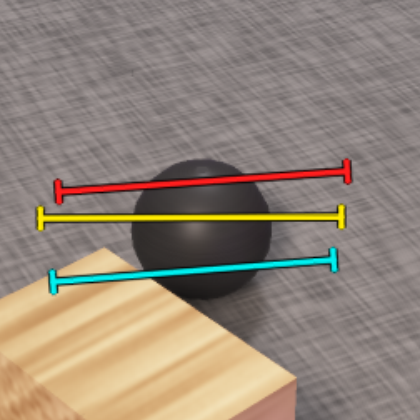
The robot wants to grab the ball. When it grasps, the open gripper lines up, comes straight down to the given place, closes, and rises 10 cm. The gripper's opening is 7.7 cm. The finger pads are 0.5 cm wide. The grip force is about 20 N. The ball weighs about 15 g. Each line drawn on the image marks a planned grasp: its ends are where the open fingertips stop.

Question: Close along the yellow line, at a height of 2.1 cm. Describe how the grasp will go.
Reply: It's held firmly, and lifts cleanly.
